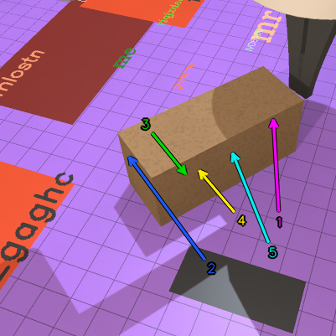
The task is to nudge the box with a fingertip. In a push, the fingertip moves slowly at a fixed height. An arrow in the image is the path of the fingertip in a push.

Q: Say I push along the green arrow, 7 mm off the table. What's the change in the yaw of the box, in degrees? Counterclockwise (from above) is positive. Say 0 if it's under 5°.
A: 30
